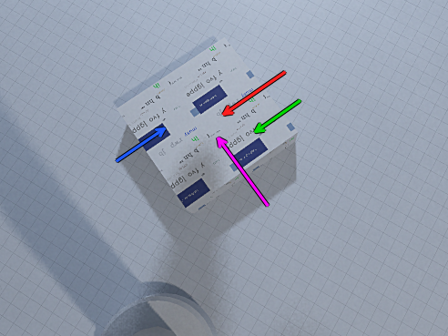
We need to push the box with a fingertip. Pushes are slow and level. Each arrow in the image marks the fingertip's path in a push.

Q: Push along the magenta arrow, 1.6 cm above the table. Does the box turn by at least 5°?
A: No
